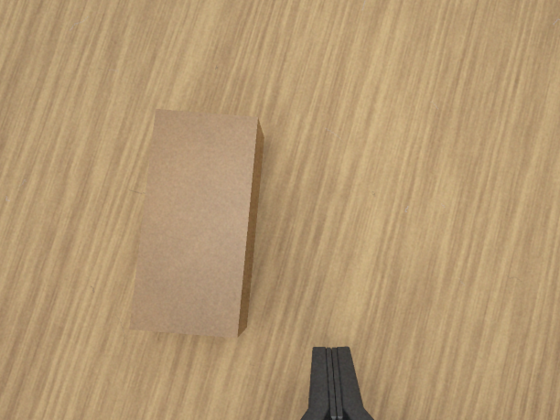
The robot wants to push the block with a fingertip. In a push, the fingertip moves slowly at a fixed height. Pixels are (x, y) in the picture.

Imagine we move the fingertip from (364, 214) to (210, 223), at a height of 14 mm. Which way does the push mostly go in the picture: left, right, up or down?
left

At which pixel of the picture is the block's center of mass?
(203, 223)

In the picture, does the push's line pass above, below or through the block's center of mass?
Through it

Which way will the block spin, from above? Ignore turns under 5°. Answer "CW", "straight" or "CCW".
straight
